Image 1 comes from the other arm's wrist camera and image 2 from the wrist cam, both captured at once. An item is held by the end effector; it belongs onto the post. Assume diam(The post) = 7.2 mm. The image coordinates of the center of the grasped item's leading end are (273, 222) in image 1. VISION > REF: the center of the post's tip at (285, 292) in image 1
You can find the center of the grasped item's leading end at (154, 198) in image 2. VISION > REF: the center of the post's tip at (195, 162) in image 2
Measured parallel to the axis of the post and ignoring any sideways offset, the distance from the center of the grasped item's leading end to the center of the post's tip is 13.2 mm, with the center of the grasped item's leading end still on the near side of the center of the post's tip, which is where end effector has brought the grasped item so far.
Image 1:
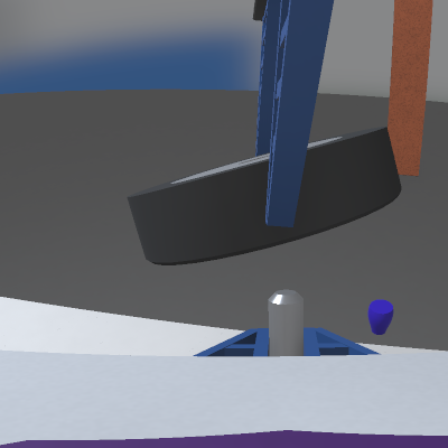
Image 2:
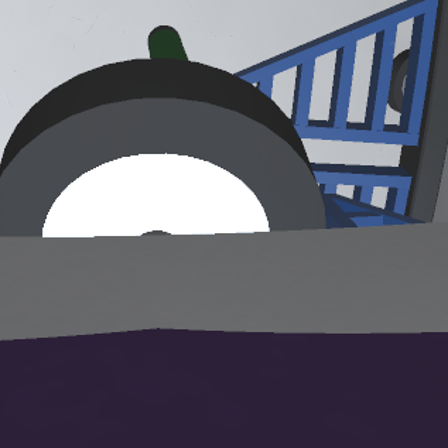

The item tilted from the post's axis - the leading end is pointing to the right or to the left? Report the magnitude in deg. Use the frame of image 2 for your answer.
right, 3°
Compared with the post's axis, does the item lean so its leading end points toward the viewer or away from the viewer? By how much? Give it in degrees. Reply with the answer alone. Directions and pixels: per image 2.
toward, 14°
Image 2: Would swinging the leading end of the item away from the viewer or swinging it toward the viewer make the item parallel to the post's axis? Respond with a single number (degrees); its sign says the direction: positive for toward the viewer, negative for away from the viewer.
-14
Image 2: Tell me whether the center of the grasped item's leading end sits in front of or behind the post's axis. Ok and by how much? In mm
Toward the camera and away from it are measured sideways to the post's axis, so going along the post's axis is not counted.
behind, 0.6 mm
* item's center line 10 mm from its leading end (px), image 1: (260, 176)
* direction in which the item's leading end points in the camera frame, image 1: [0.25, 0.95, 0.20]
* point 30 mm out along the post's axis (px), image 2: (211, 226)
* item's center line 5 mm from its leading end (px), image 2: (155, 215)
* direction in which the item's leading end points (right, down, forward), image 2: [-0.01, -0.50, 0.87]
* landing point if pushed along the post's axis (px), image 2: (152, 172)
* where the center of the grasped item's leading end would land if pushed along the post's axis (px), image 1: (274, 282)
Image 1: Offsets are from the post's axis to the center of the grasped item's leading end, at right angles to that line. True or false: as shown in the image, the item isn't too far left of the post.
False
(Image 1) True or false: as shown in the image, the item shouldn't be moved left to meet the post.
True
